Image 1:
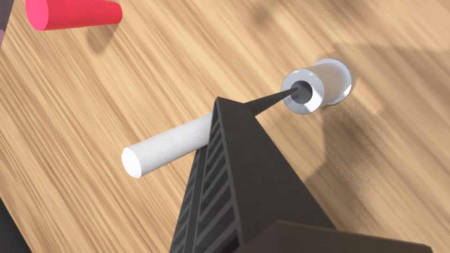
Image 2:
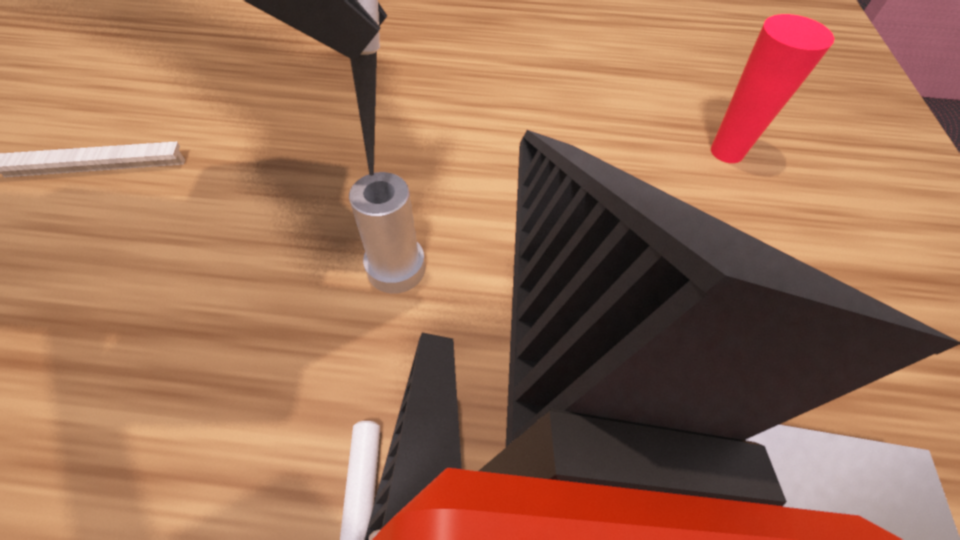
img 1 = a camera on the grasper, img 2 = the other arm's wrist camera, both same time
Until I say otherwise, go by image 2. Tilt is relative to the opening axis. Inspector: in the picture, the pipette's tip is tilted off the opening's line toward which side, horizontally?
Left
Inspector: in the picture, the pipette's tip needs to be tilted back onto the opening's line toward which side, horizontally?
Right
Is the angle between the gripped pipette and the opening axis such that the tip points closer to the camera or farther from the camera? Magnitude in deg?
12° closer
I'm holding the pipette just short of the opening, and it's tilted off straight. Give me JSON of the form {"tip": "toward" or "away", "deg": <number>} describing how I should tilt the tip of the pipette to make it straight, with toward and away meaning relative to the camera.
{"tip": "away", "deg": 12}
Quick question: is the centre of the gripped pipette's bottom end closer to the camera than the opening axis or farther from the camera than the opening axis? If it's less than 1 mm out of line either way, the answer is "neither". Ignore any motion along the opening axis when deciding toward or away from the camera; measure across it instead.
closer
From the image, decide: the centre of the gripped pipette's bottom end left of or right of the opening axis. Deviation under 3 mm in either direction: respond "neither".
neither
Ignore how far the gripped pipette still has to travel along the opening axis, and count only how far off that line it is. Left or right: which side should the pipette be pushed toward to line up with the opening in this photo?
right
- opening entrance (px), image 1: (301, 92)
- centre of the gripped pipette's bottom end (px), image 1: (296, 88)
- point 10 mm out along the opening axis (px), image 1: (292, 95)
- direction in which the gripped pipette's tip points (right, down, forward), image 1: [0.71, -0.33, 0.62]
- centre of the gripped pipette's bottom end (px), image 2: (371, 174)
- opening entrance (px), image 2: (379, 192)
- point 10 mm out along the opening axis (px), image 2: (374, 169)
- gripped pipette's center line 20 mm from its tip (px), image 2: (367, 110)
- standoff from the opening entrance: 0.0120 m
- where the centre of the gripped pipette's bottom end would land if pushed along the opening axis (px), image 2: (377, 201)
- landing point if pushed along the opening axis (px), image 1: (307, 85)
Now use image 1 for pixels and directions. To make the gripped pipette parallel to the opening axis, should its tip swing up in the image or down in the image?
down
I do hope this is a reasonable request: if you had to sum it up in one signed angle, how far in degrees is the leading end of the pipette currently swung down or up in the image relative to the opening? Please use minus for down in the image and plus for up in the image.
+3°
